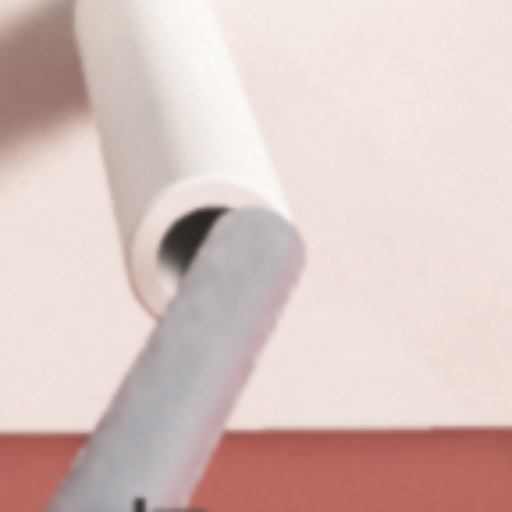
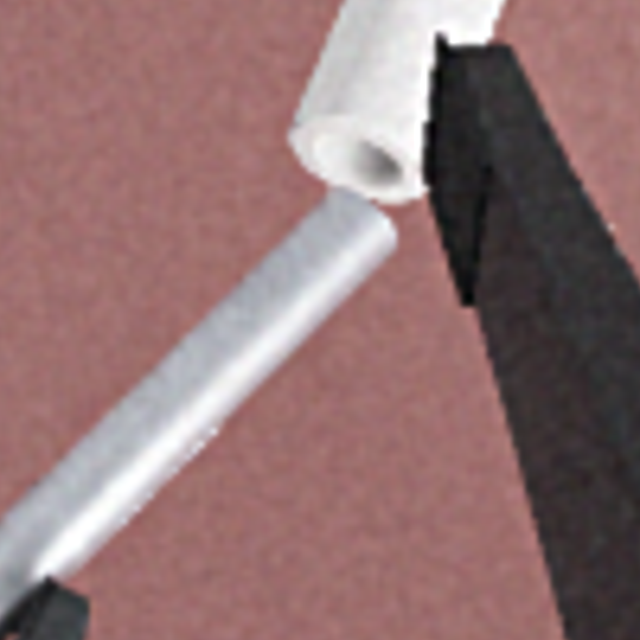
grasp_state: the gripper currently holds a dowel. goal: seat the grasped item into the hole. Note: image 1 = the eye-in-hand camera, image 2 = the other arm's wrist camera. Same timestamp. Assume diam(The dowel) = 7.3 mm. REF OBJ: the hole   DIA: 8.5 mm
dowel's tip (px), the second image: (364, 216)
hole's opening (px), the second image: (358, 161)
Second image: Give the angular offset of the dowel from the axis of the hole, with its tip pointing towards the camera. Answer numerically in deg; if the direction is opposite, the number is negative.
5
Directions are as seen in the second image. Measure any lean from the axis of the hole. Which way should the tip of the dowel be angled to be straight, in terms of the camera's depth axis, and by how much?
Away from the camera, 5°
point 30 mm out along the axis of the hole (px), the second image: (236, 460)
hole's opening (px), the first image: (212, 258)
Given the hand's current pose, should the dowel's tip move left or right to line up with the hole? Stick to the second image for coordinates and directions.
left
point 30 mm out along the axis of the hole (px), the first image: (266, 442)
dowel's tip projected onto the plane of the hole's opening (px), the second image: (389, 155)
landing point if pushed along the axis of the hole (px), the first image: (245, 219)
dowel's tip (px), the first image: (257, 252)
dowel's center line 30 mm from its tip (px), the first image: (140, 465)
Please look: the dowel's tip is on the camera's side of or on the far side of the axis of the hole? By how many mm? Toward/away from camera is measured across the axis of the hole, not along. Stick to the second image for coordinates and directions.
camera's side, 3.2 mm
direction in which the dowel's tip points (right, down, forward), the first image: [0.33, -0.53, 0.78]
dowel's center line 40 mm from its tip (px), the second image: (35, 547)
